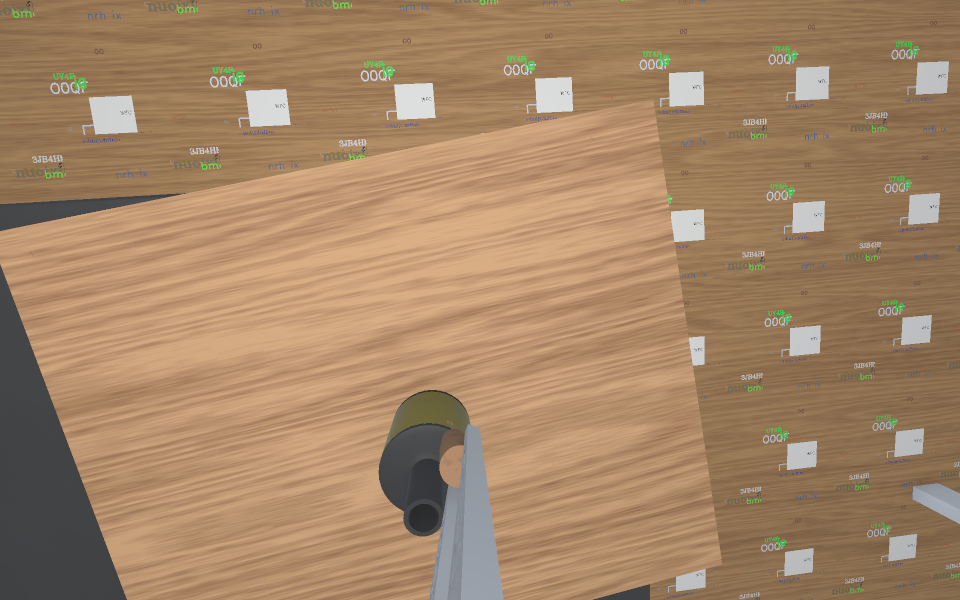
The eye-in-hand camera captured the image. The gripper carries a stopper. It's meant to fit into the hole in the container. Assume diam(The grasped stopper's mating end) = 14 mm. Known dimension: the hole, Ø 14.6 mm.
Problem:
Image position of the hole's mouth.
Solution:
(423, 517)

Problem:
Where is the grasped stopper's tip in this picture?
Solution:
(453, 441)

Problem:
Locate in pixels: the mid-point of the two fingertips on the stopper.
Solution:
(464, 452)

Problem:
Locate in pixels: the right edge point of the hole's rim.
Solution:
(438, 517)

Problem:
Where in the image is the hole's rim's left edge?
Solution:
(408, 518)

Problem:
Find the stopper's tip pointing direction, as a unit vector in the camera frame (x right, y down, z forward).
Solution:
[-0.13, 0.10, 0.99]

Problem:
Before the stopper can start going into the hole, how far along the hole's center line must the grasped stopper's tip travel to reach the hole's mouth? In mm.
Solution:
7.2 mm

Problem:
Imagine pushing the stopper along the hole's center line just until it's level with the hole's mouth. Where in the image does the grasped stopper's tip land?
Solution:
(453, 434)

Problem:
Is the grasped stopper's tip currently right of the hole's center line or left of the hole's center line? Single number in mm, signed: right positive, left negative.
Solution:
12.7

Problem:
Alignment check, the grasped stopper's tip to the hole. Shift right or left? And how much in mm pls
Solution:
Left, 12.7 mm

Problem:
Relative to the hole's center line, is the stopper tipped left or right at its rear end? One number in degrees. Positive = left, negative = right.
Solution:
-2

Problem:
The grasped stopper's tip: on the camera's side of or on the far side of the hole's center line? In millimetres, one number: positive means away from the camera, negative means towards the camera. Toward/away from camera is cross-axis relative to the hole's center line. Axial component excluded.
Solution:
-42.4

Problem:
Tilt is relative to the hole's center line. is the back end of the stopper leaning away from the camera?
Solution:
no

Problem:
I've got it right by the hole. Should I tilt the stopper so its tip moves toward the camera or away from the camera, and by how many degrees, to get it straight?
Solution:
Tip toward the camera, 13°
